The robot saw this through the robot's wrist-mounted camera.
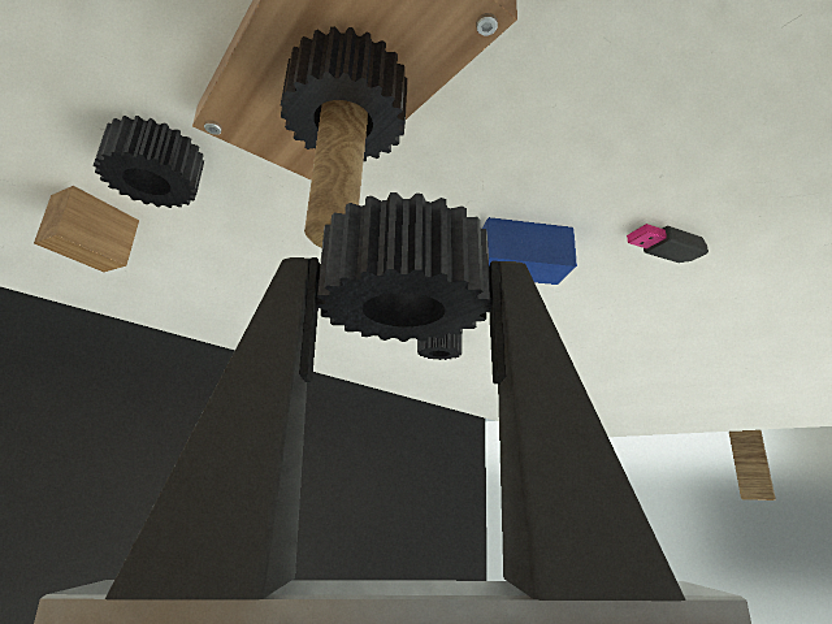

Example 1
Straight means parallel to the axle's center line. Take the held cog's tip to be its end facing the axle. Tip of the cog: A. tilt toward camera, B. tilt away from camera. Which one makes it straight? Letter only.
A
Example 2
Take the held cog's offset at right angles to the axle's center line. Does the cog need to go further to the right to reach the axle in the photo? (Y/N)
N
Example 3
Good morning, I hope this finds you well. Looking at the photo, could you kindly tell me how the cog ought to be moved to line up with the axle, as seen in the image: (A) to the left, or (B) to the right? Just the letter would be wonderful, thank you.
A
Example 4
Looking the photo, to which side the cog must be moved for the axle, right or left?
Left
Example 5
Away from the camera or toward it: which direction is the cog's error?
Toward the camera.
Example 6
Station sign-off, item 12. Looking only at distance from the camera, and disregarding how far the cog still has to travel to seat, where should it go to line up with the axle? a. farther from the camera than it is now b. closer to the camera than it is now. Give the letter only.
a
